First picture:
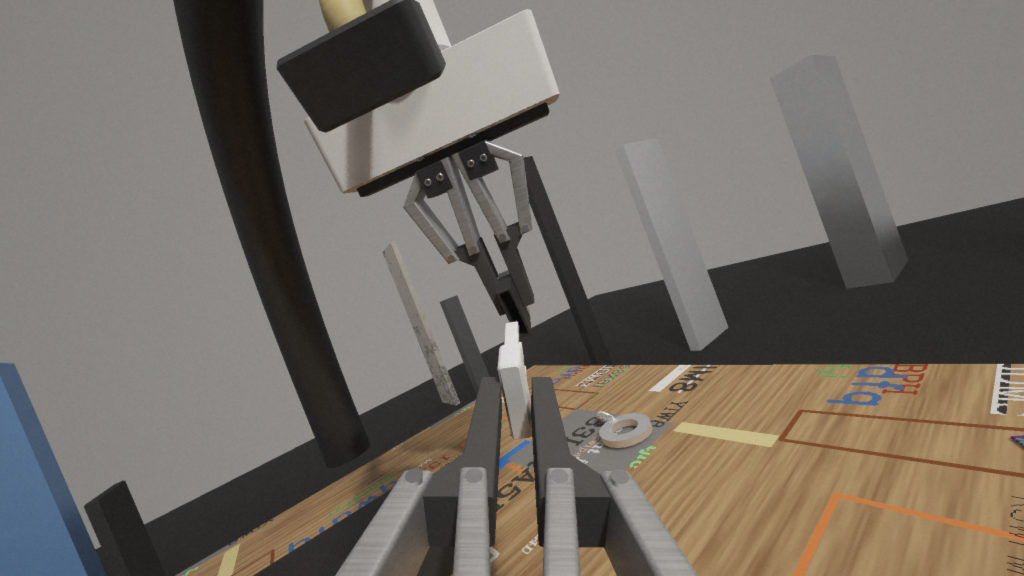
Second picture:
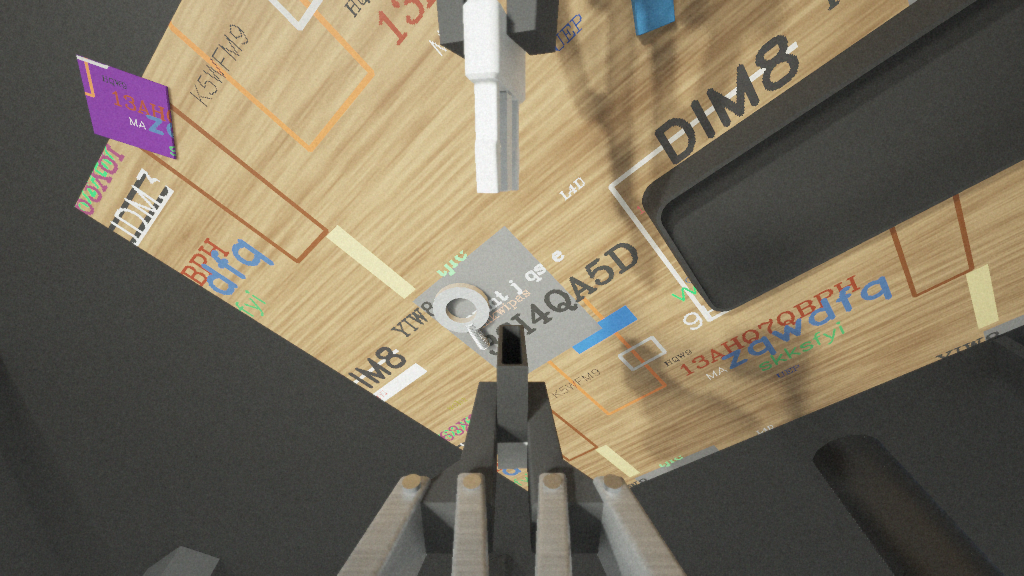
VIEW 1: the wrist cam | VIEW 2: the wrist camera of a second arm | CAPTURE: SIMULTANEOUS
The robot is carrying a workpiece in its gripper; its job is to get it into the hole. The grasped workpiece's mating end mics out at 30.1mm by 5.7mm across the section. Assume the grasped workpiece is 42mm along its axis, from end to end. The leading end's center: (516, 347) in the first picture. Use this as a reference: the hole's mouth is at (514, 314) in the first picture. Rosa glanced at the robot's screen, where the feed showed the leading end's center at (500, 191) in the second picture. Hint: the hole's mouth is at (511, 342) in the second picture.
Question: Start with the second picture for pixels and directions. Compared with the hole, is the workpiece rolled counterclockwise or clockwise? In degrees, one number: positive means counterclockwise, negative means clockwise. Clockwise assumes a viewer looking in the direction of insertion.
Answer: -14
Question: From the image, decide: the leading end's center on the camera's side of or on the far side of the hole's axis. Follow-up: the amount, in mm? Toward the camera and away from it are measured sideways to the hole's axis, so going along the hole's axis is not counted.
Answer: Camera's side, 4.5 mm
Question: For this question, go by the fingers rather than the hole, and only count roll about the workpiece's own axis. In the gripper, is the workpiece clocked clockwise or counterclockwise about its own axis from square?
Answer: Counterclockwise
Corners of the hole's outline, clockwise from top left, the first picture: (498, 294), (508, 290), (528, 333), (518, 337)
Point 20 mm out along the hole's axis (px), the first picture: (513, 328)
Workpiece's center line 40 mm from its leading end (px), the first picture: (516, 400)
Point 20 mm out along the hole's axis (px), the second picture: (511, 287)
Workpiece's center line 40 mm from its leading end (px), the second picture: (498, 35)
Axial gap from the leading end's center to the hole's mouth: 51.1 mm
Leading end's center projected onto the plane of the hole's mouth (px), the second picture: (501, 348)
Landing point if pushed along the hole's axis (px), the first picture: (516, 306)
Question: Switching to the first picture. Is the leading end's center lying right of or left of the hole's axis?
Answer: Right
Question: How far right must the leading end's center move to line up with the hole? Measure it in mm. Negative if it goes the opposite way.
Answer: -1.3
